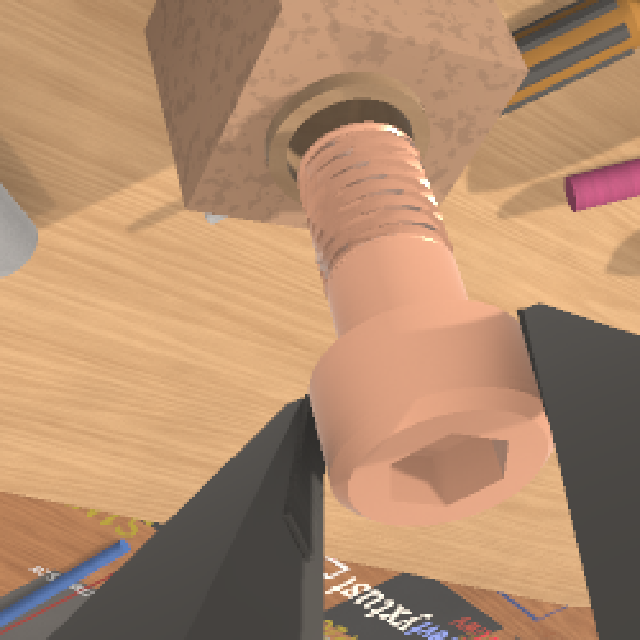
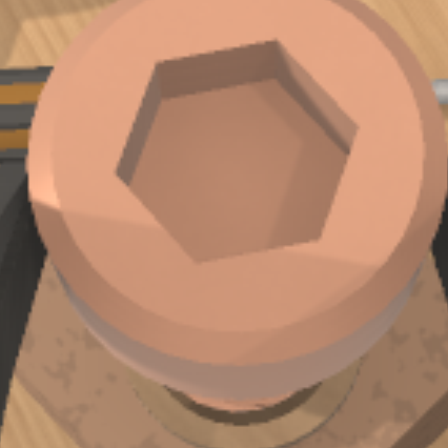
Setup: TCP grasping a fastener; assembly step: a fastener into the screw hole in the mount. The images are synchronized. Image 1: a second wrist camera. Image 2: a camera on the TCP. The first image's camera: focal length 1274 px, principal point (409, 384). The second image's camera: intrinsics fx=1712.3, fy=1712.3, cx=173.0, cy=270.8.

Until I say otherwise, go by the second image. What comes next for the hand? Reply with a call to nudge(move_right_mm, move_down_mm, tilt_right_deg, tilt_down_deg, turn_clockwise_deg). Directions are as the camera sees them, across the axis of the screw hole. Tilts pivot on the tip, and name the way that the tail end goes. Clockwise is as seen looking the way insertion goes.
nudge(0.2, 0.0, -2, -1, 0)
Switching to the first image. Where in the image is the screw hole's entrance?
(350, 149)
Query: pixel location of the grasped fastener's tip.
(357, 166)
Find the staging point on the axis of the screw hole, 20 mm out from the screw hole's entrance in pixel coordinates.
(381, 241)
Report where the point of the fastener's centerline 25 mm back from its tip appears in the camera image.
(393, 286)
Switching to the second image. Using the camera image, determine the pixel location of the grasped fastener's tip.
(238, 321)
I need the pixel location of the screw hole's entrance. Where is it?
(241, 330)
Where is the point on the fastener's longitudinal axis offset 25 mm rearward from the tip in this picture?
(238, 261)
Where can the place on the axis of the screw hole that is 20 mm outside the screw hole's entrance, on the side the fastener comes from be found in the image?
(235, 283)
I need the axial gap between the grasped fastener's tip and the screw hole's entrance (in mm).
4
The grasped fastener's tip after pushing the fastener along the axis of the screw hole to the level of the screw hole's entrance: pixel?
(240, 330)
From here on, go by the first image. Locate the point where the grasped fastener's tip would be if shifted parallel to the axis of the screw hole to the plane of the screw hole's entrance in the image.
(351, 149)
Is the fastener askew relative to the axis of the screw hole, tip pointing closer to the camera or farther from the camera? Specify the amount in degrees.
1° farther
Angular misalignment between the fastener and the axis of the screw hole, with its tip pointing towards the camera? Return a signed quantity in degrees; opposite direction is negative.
-1
